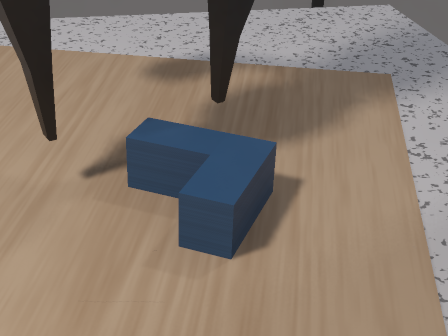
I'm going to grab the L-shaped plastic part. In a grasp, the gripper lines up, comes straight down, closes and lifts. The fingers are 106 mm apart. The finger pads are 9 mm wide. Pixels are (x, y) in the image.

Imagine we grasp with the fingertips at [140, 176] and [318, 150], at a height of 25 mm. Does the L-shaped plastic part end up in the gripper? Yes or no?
Yes
